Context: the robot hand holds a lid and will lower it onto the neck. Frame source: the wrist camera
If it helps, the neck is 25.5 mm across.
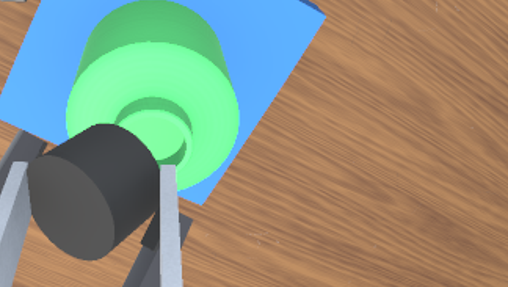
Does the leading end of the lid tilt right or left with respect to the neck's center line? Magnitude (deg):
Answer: Right, 33 deg

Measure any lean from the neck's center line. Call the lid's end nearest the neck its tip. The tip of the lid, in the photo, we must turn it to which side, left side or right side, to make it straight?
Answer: left

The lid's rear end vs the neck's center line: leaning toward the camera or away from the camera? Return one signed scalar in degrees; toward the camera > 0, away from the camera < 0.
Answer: 1

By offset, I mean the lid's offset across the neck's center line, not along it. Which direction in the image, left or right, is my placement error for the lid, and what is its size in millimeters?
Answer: Left, 9.6 mm

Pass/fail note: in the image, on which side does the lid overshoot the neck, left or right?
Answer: Left

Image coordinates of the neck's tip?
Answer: [152, 147]

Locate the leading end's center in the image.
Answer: [118, 172]

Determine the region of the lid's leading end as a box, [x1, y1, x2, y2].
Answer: [76, 122, 163, 219]

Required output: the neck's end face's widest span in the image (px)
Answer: 80 px

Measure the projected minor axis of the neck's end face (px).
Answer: 67 px

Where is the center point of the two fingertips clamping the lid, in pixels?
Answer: [94, 186]

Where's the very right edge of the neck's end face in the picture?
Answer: [192, 149]

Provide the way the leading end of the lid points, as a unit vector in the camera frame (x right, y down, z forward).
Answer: [0.54, -0.32, 0.78]

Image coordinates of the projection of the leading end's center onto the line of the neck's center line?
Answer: [152, 176]

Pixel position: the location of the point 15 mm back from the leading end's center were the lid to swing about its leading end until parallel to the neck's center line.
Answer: [114, 205]

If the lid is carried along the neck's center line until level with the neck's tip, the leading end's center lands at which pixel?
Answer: [121, 143]

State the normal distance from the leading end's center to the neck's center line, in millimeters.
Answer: 9.7 mm
